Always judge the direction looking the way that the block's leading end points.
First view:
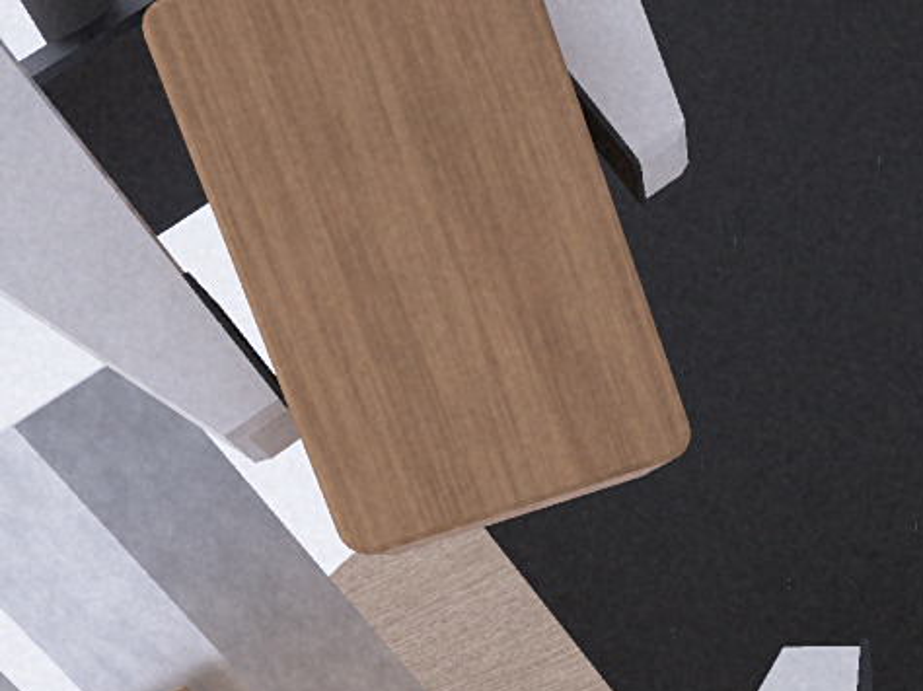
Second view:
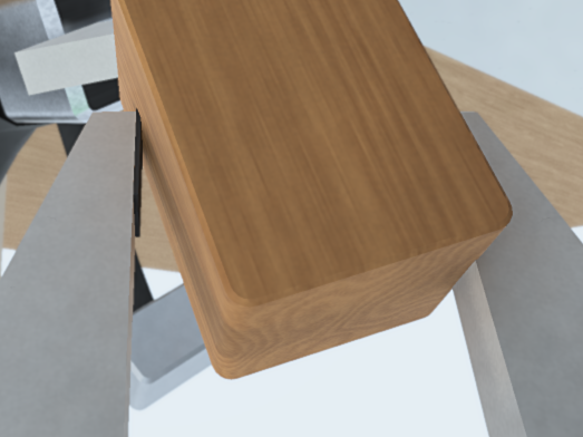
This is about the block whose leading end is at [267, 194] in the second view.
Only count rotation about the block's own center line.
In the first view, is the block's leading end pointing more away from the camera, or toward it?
toward
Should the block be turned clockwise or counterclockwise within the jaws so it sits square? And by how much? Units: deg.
18.0 degrees clockwise
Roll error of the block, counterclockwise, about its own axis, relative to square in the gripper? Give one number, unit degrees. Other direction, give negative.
18.0
